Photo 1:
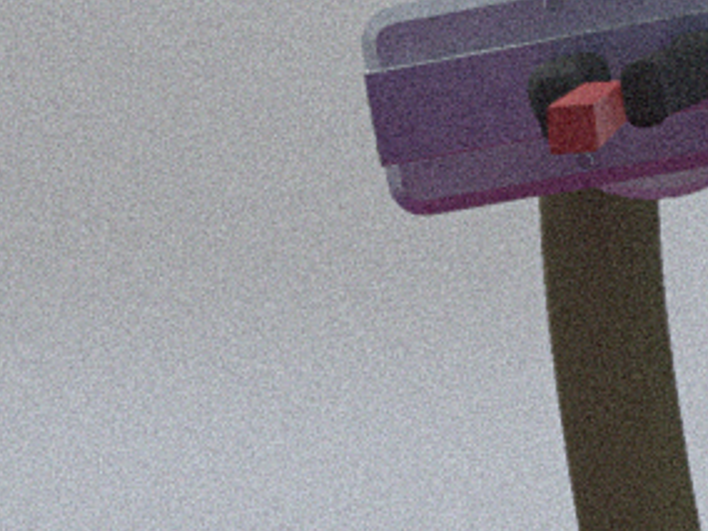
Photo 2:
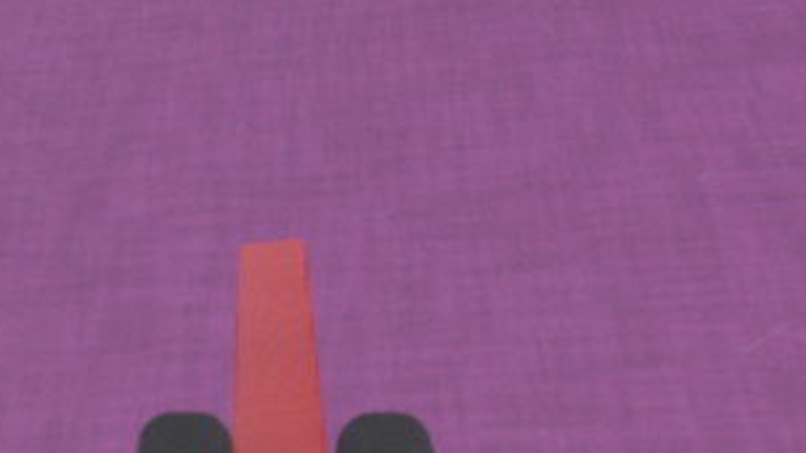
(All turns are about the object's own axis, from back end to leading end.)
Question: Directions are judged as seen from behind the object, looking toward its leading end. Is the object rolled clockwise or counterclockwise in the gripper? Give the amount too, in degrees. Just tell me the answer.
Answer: 7° counterclockwise
